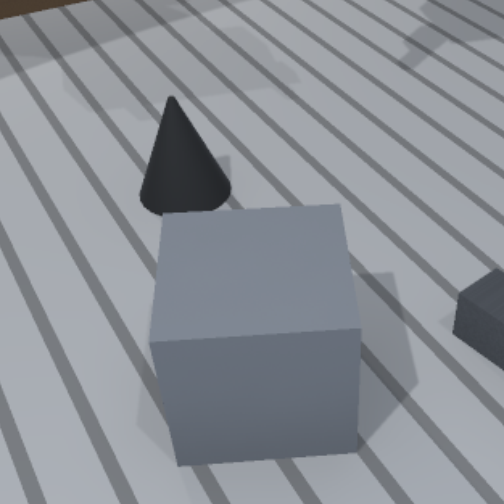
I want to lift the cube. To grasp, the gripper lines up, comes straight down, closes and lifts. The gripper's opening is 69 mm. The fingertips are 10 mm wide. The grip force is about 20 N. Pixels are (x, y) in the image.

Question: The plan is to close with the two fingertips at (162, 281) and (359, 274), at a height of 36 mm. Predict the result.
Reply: It's held firmly, and lifts cleanly.
